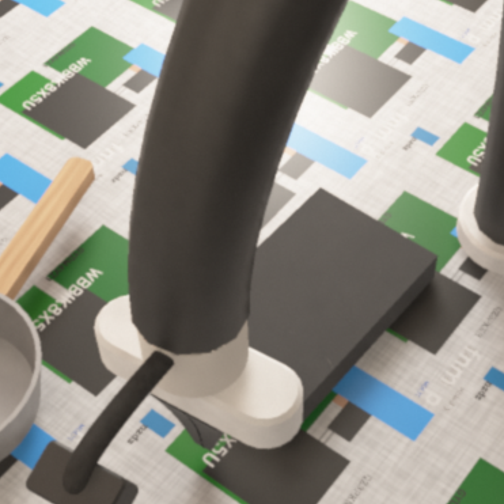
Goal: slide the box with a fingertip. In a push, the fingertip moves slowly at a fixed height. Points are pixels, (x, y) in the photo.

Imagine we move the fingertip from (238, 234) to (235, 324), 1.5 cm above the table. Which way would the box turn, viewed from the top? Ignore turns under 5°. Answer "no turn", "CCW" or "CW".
CCW
